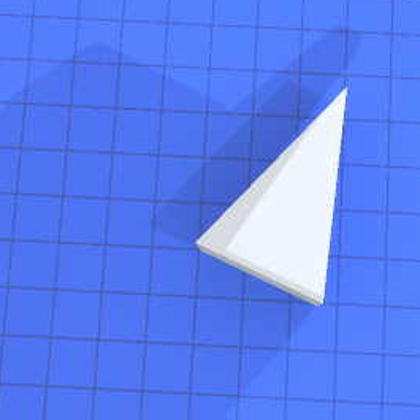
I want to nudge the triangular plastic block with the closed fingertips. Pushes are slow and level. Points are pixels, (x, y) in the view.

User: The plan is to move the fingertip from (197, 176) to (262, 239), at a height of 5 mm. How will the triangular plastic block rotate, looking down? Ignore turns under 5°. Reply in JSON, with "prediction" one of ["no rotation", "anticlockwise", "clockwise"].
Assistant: {"prediction": "anticlockwise"}
